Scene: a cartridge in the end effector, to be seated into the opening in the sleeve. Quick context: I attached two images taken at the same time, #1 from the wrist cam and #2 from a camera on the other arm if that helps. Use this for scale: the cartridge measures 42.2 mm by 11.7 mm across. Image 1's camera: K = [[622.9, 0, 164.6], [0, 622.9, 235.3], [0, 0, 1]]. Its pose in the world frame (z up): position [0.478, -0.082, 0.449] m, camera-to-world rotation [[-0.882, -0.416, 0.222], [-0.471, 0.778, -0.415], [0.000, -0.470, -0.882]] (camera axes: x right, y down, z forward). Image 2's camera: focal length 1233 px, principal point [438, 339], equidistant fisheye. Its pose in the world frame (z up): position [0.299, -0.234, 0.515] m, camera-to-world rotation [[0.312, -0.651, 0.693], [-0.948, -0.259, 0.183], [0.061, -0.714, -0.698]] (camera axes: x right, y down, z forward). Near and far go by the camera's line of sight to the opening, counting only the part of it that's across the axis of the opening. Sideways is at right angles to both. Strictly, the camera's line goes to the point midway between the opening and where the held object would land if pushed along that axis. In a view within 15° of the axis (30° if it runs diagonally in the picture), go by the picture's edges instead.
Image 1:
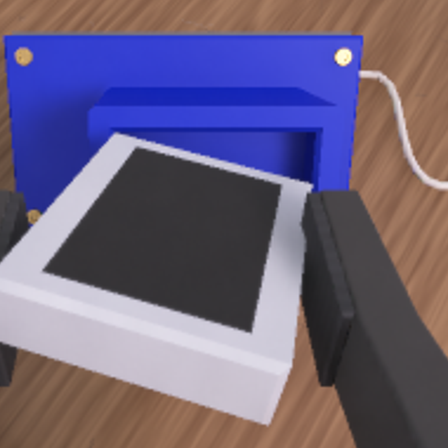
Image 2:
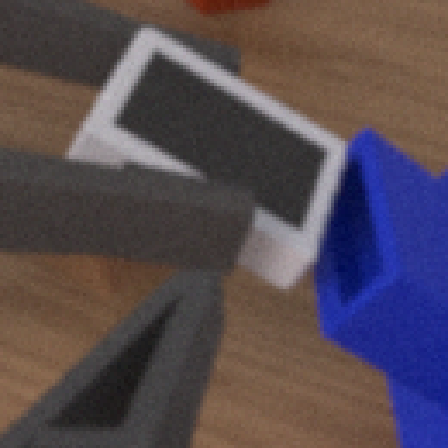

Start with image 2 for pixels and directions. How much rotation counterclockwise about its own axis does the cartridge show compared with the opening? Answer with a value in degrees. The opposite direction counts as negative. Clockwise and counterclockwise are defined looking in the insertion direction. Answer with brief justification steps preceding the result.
Across its leading end, its midline runs from [312, 228] to [331, 204]
Matched to the opening, that would run from [311, 230] to [332, 201]
So it's rolled about 11° clockwise
=> -11
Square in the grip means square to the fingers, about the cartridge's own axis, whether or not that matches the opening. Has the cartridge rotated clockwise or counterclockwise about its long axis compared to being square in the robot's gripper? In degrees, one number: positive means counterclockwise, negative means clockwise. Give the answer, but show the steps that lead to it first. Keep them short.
Across its leading end, its midline runs from [312, 228] to [331, 204]
Square in the fingers, that would run from [311, 230] to [332, 202]
So it's rolled about 10° clockwise
=> -10
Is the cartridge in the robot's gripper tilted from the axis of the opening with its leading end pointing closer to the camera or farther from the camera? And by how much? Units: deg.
Closer, 18°
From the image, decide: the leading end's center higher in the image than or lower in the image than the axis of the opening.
Lower
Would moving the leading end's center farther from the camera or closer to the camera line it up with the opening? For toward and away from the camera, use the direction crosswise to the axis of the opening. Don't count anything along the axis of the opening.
Closer
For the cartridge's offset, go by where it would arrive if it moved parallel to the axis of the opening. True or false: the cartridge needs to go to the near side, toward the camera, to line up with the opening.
True
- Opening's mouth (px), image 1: [215, 163]
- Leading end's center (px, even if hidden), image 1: [207, 180]
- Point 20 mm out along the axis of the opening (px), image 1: [223, 185]
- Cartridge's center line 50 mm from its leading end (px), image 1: [142, 323]
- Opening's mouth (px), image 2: [347, 226]
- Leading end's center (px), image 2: [321, 216]
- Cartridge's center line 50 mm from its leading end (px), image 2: [132, 107]
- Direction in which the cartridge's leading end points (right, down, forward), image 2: [0.82, 0.47, 0.32]
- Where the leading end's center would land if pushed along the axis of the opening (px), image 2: [338, 227]
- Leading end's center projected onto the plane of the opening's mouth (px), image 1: [205, 174]
